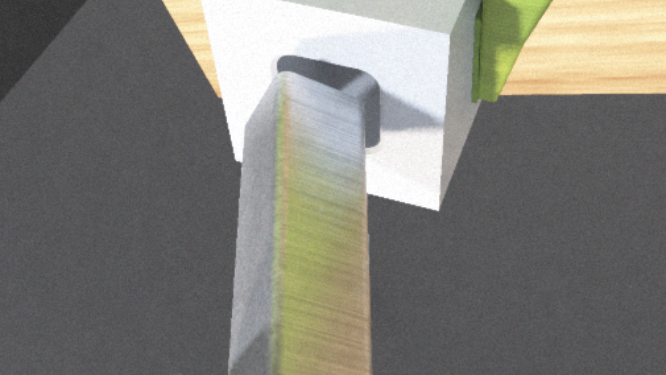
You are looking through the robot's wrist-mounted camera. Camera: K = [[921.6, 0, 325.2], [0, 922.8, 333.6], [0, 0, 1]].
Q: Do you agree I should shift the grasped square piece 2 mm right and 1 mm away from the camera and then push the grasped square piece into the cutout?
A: Not yet. Swing the grasped square piece's back end 18° left and 10° away from the camera, pivoting on its tip. Turn it 31° counterclockwise, as seen from its back end. Then make that move, and slide it straight in.
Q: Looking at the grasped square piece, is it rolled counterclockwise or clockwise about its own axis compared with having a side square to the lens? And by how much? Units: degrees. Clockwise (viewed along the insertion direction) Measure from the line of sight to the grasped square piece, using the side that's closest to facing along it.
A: 25° clockwise
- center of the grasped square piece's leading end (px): (303, 118)
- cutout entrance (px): (327, 106)
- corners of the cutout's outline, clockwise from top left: (272, 54), (377, 77), (379, 155), (283, 132)
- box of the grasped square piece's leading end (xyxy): [239, 67, 369, 163]
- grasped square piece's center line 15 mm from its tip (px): (301, 232)
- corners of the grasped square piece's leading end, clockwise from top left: (279, 67), (369, 102), (324, 163), (239, 133)
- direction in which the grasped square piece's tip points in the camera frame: [0.00, -0.84, 0.54]
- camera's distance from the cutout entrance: 10.1 cm
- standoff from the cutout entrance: 4 mm
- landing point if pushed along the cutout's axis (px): (316, 92)
